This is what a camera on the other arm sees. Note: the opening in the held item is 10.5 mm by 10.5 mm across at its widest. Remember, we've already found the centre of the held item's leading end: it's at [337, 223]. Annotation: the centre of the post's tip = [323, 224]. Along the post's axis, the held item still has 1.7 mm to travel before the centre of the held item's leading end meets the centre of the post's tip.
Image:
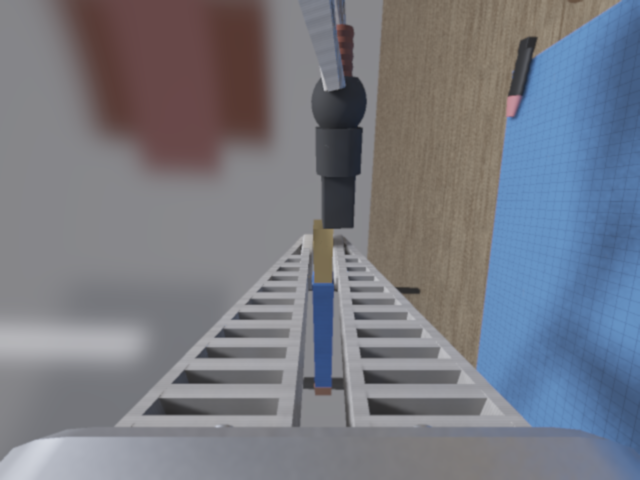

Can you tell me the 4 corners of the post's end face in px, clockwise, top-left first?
[313, 219], [332, 219], [333, 229], [312, 229]

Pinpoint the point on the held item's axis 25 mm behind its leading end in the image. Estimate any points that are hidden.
[337, 170]

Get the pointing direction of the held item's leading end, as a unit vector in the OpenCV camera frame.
[0.01, 0.91, 0.42]

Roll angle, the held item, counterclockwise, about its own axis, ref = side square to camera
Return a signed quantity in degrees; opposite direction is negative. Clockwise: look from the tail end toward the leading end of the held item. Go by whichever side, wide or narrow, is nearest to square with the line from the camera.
6

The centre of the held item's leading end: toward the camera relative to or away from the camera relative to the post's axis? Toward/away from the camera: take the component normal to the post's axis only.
Toward

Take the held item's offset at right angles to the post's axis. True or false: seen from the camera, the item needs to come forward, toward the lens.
False

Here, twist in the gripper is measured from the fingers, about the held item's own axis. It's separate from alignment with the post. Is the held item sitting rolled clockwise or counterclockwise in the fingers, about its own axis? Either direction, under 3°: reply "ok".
Counterclockwise

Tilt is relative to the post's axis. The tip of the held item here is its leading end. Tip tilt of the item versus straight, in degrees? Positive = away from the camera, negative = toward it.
-7°
